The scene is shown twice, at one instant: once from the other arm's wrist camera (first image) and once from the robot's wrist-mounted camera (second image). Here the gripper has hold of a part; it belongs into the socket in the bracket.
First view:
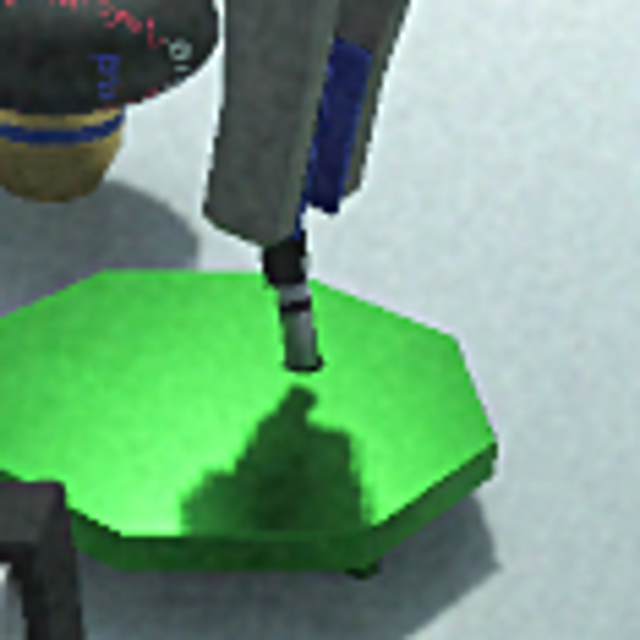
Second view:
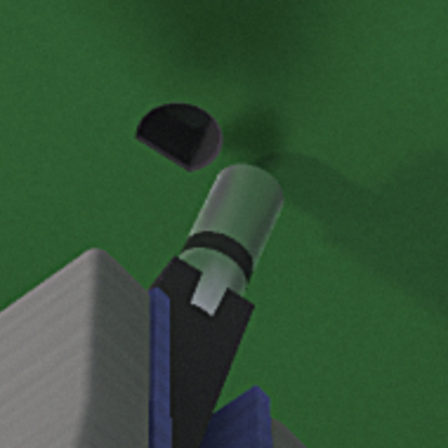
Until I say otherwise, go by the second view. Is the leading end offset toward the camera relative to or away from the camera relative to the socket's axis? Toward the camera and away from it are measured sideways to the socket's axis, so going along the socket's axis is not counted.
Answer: away
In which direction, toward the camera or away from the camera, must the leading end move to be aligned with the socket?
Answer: toward
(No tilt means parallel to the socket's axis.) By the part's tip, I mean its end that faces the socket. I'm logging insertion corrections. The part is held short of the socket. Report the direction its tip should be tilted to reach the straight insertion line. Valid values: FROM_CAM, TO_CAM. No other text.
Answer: FROM_CAM
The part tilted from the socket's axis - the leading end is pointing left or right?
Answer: right
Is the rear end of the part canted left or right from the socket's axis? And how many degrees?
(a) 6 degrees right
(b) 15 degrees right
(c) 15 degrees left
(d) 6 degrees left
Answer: c
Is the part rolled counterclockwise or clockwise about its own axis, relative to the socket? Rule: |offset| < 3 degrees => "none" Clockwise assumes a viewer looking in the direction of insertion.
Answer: counterclockwise
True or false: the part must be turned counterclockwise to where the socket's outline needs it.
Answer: False
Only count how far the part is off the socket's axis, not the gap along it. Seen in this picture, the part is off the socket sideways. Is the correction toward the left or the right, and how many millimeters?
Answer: Toward the left, 5.7 mm
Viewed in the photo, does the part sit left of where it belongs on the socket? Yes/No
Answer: No
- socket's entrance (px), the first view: (300, 361)
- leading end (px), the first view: (300, 364)
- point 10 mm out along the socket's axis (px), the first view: (305, 296)
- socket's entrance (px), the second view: (179, 138)
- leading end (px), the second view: (250, 189)
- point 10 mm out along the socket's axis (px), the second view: (170, 221)
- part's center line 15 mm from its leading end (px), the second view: (184, 331)
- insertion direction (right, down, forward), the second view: [0.07, -0.53, 0.85]
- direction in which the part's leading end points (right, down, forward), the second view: [0.34, -0.59, 0.73]
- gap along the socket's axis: 3.0 mm
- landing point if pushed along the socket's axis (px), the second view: (252, 165)
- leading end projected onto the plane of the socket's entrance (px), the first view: (299, 383)
